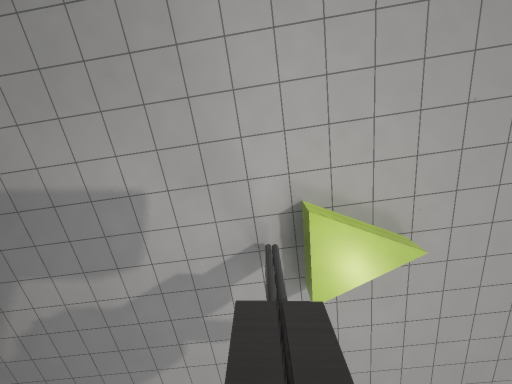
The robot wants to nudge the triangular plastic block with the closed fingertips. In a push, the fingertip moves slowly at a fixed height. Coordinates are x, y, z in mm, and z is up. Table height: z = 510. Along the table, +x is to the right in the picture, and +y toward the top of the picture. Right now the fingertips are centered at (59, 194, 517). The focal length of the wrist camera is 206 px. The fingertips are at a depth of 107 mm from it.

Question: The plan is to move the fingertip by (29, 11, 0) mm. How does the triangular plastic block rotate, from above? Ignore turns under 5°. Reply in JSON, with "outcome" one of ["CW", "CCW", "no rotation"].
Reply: {"outcome": "CW"}

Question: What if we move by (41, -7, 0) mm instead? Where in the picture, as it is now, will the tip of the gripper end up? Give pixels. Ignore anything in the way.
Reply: (349, 268)
